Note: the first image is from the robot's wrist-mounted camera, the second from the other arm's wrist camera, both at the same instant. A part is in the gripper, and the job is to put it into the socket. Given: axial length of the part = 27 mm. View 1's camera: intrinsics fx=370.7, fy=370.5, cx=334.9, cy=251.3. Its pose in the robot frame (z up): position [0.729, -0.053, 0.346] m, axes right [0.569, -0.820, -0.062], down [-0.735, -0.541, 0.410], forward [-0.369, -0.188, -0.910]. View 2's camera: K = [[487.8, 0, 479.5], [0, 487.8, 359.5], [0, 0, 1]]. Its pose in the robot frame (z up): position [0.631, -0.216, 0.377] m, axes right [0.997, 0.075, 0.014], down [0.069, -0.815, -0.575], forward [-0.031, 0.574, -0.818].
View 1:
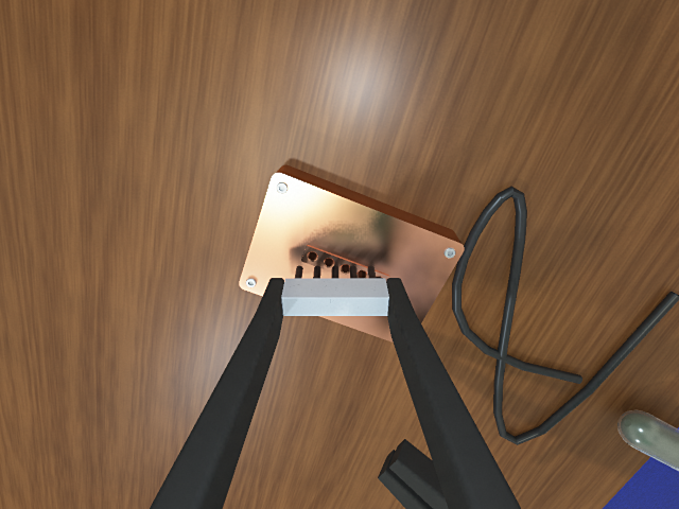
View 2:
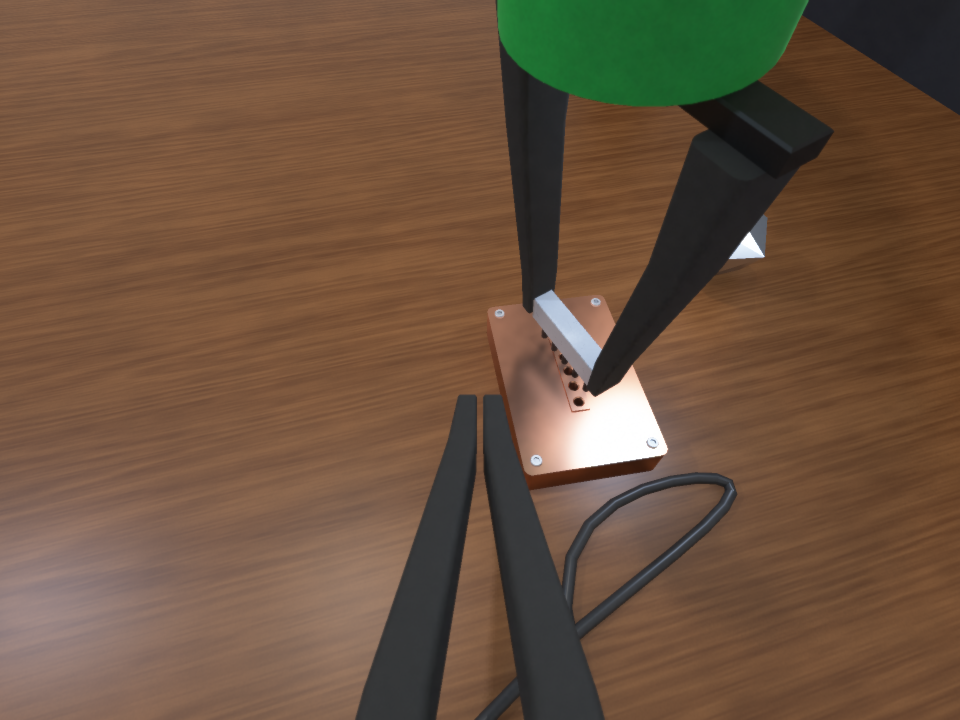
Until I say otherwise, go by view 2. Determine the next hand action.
Swing the part's rear end 7.1° away from the viewer, pivoting on its leading end. Twist it 20.7° clockwise, as seen from its rear end. Shift the part 3.0 mm to the right and 3.5 mm toward the viewer. Then slide it straight in.
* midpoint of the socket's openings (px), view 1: [345, 268]
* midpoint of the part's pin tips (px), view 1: [335, 268]
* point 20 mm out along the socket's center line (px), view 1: [343, 291]
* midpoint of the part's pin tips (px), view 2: [564, 361]
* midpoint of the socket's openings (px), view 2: [568, 370]
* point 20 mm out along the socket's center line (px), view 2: [576, 344]
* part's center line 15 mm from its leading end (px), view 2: [568, 344]
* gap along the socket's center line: 1.3 mm
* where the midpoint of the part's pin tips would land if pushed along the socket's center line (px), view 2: [564, 363]
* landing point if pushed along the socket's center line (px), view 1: [335, 267]
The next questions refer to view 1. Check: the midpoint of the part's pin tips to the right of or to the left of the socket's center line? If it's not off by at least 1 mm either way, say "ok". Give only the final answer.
left
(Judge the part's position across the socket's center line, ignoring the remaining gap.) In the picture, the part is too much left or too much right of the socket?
Too much left
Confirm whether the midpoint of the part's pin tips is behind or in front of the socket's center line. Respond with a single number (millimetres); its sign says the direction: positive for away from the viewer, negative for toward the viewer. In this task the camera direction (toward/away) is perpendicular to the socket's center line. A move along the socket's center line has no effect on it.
-0.3
